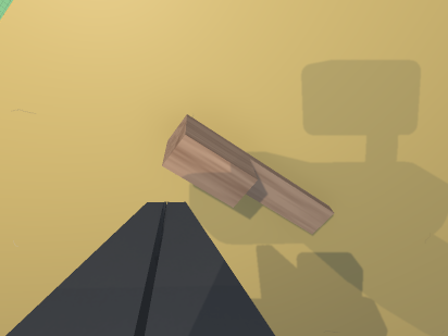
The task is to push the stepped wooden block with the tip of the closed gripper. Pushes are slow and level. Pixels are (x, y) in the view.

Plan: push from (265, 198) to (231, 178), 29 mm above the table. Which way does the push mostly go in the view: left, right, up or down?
left

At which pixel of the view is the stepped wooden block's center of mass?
(230, 169)

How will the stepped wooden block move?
It slides along with almost no turn.
